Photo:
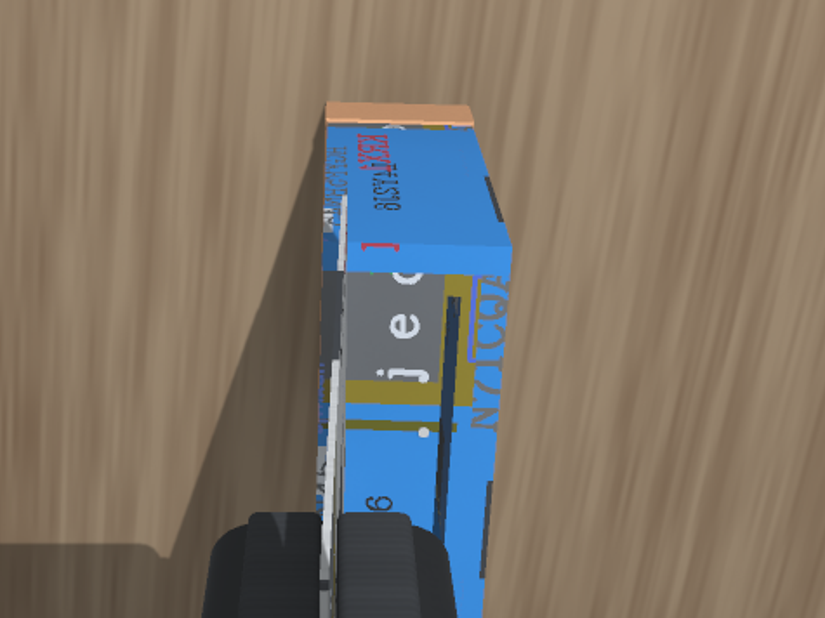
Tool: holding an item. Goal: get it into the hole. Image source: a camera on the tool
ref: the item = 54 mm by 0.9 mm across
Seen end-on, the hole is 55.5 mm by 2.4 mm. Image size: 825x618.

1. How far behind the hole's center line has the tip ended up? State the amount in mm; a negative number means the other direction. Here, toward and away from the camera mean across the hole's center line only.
-23.5
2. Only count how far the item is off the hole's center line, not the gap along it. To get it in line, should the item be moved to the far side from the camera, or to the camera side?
To the far side from the camera, 23.5 mm.
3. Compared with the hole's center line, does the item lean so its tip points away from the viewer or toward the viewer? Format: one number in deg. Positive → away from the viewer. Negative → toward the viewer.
-2.1
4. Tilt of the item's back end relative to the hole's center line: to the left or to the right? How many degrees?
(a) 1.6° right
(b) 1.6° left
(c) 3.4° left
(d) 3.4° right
b
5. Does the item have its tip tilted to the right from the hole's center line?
yes
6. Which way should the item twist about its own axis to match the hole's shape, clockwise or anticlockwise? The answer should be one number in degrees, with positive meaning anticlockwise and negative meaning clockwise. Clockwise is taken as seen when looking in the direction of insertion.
-1.3
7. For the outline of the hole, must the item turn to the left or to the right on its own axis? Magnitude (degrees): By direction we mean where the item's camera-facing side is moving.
right, 1.3°
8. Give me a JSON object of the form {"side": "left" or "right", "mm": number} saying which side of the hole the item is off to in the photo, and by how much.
{"side": "left", "mm": 16.6}
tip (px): [343, 335]
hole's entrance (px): [445, 432]
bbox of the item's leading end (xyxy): [340, 202, 347, 457]
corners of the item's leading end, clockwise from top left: [342, 202], [347, 202], [345, 457], [340, 457]
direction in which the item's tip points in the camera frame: [0.04, -0.35, 0.94]
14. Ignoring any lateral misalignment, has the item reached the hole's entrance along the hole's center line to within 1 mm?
no
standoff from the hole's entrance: 3.8 mm
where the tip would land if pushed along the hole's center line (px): [343, 324]
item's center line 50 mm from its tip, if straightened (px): [343, 528]
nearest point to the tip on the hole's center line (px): [447, 444]
